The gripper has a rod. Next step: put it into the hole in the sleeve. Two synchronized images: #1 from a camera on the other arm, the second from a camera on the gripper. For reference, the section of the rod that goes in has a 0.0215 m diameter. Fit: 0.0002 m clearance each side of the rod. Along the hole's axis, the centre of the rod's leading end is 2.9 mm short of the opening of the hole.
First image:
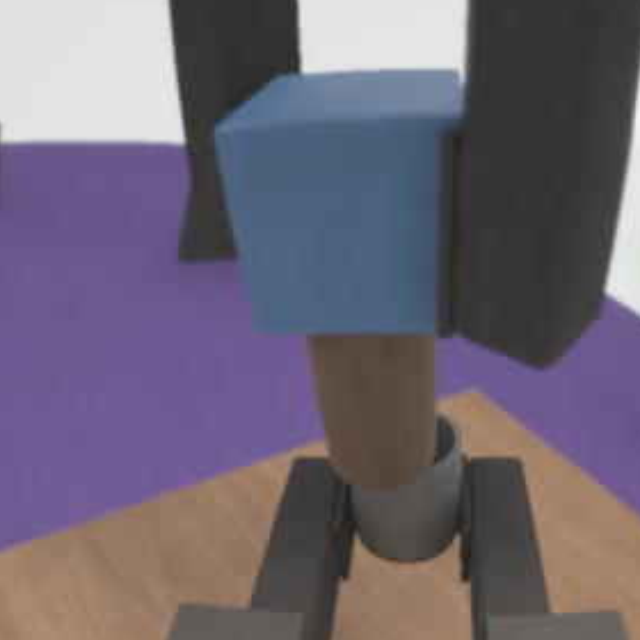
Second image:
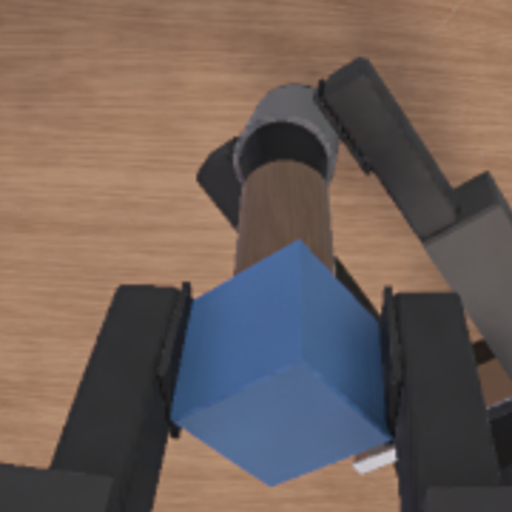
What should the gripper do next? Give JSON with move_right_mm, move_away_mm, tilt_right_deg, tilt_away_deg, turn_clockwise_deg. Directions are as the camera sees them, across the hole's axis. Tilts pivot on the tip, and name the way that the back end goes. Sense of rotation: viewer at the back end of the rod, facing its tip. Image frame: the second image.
{"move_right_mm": -2.8, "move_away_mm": -7.2, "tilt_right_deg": -9, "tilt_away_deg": -7, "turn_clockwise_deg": 0}
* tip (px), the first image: [381, 447]
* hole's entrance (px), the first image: [403, 438]
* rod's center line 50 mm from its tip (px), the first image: [361, 215]
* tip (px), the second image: [285, 197]
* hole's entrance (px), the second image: [283, 163]
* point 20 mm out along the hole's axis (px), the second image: [271, 200]
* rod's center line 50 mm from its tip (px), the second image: [284, 353]
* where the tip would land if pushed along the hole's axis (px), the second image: [286, 192]
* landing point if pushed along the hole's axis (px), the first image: [382, 458]
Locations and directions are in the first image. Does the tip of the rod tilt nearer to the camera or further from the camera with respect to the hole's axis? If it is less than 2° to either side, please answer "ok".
further
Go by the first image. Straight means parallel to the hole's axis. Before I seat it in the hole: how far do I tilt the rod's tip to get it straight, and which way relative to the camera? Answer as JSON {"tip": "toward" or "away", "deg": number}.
{"tip": "toward", "deg": 12}
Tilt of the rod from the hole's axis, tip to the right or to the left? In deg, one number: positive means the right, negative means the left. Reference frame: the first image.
1
